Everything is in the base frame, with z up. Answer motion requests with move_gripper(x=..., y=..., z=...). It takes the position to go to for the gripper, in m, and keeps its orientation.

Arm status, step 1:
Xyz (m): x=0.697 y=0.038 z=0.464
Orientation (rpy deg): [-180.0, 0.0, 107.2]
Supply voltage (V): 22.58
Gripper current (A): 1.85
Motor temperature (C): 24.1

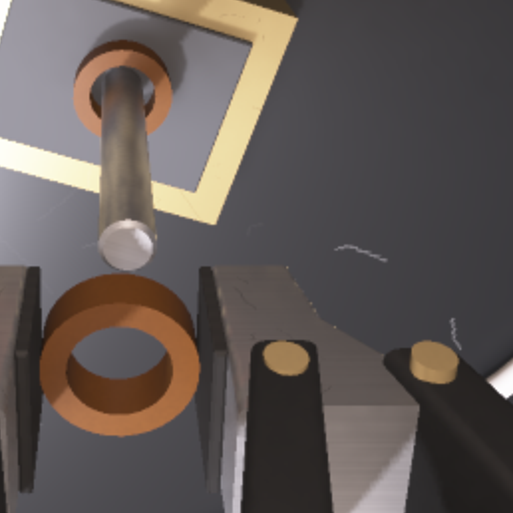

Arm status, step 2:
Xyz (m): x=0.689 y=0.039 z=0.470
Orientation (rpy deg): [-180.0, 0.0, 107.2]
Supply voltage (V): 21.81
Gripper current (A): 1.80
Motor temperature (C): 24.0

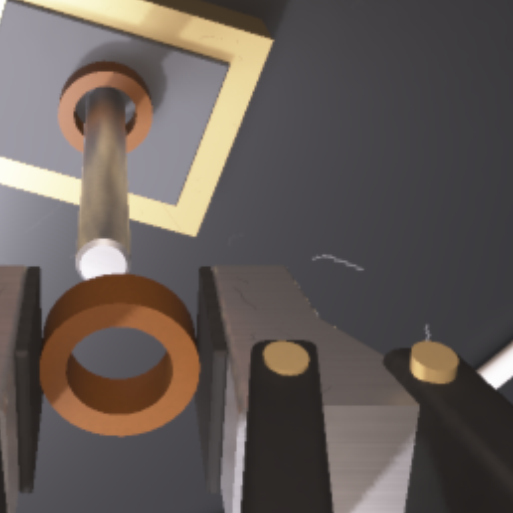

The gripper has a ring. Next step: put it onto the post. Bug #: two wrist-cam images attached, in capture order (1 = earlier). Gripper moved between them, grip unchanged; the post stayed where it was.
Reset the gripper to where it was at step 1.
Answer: move_gripper(x=0.697, y=0.038, z=0.464)
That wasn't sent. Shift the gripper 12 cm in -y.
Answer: move_gripper(x=0.689, y=-0.081, z=0.470)
